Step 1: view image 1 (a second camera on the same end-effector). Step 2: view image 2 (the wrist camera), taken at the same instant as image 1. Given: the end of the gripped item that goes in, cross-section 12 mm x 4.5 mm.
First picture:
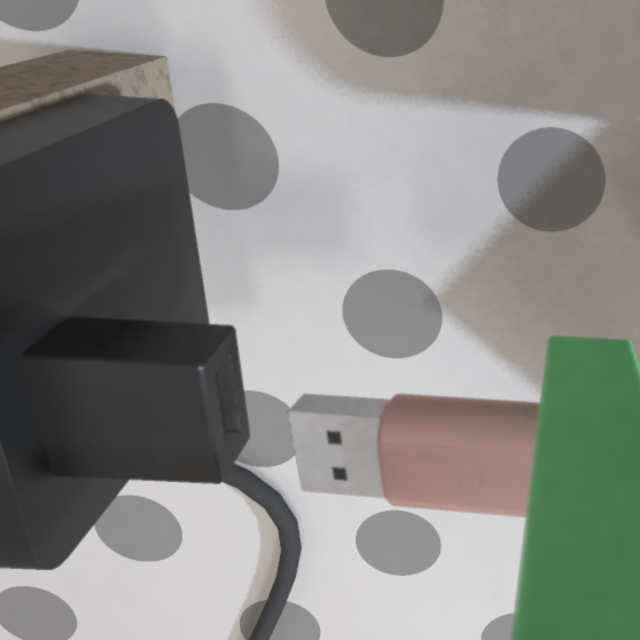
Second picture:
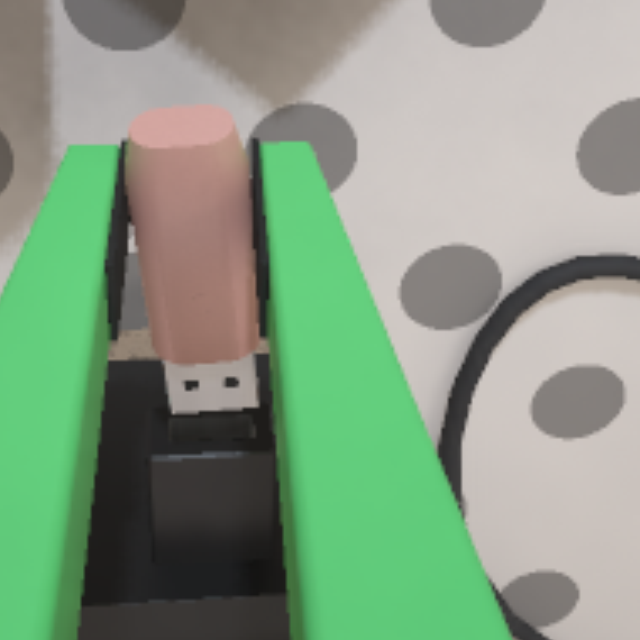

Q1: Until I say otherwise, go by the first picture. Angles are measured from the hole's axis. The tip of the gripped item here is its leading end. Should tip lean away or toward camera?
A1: toward
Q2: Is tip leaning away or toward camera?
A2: away
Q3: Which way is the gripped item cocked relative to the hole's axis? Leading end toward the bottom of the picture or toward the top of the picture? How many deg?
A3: 1° up
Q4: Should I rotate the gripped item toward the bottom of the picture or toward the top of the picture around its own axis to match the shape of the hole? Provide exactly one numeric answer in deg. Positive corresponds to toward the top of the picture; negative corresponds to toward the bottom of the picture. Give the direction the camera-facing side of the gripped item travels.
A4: -2
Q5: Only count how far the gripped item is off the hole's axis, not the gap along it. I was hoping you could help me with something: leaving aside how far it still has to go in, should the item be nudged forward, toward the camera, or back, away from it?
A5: back
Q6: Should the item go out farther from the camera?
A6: Yes
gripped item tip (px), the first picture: [301, 442]
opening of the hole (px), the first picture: [228, 404]
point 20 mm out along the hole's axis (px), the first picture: [378, 411]
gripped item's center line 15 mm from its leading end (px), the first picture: [415, 451]
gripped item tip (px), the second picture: [214, 398]
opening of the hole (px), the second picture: [210, 428]
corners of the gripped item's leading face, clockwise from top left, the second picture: [171, 389], [257, 383], [258, 408], [170, 415]
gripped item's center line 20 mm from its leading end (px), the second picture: [201, 294]
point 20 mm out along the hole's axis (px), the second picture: [209, 319]
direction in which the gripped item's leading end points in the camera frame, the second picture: [0.05, 0.78, 0.62]
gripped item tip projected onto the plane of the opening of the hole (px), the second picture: [215, 462]
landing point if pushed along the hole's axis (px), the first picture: [207, 437]
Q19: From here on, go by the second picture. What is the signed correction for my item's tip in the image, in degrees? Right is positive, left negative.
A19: -4°
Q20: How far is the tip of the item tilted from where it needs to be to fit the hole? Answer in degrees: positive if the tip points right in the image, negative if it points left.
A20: +4°
